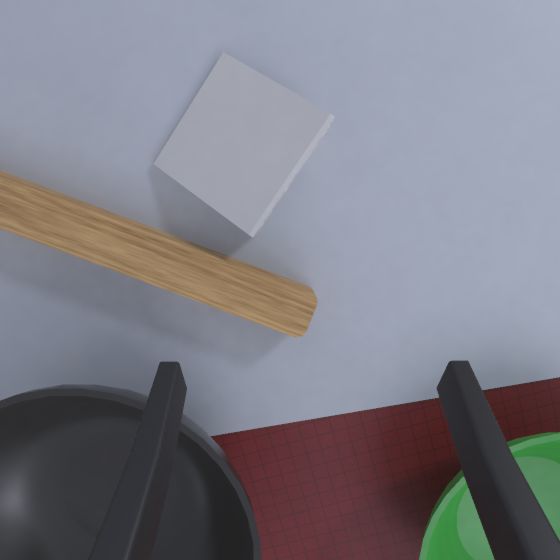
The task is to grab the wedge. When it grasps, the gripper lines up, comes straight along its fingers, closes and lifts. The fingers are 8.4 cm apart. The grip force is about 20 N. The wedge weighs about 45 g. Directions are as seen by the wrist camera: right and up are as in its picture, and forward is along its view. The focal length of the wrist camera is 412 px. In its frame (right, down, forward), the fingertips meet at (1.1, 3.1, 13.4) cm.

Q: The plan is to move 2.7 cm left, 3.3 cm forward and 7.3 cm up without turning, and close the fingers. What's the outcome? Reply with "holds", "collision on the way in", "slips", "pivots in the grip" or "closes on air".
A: slips

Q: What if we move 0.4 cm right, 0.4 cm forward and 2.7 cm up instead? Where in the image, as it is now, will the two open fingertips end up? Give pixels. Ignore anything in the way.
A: (198, 292) and (450, 291)
